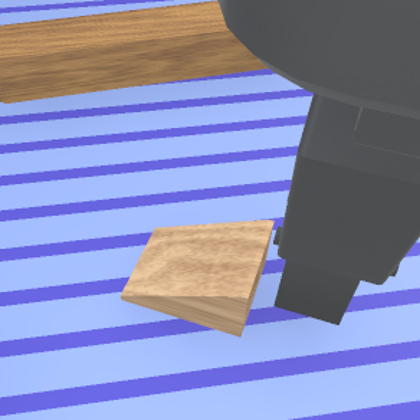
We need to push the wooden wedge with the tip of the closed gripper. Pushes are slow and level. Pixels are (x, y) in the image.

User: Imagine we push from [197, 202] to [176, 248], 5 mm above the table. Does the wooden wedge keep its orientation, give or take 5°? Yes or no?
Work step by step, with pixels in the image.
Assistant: In the image, it goes mostly down.
The center of mass is at [211, 272]. Projected to the push's height, it's at [210, 277].
The push's line passes left of the center of mass.
Pushing down, left of the center of mass, turns it counterclockwise.
Answer: No
